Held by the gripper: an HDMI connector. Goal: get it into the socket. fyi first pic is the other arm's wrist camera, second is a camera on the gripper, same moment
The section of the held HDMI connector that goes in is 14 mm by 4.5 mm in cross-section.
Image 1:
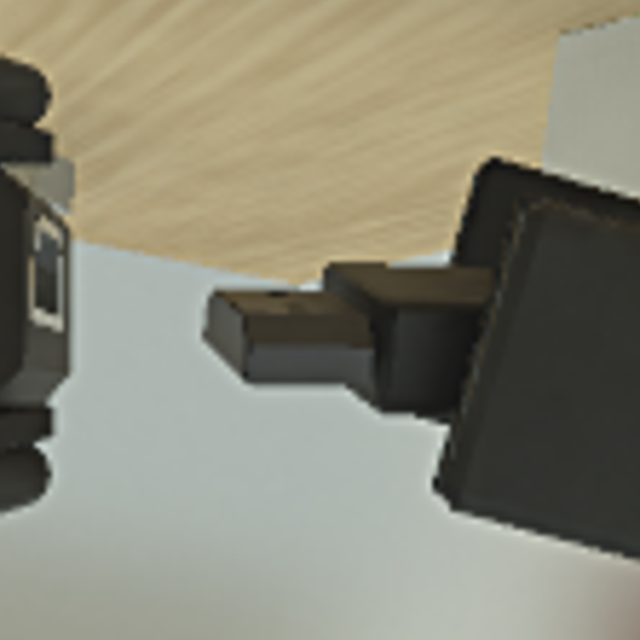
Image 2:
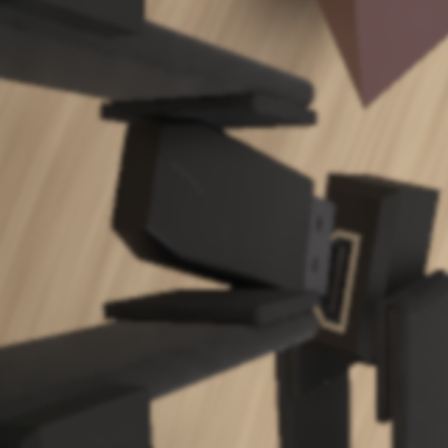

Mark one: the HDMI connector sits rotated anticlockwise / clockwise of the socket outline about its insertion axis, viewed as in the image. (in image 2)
anticlockwise
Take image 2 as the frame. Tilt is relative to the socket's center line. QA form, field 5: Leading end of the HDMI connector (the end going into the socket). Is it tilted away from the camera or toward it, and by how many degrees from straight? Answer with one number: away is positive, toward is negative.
5°
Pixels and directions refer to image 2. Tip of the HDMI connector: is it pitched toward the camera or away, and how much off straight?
Away, 5°
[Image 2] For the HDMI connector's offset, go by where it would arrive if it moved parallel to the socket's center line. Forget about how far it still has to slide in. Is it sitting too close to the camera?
Yes
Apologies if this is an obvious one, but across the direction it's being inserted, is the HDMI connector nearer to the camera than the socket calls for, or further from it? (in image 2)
nearer
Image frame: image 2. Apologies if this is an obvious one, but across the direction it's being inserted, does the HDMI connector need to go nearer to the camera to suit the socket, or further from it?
further
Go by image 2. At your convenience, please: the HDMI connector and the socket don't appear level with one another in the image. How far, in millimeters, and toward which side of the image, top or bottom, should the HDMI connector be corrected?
Toward the bottom, 5 mm
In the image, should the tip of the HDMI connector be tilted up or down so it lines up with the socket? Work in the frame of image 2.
up
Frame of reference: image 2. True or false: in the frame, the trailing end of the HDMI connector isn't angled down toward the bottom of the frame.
True
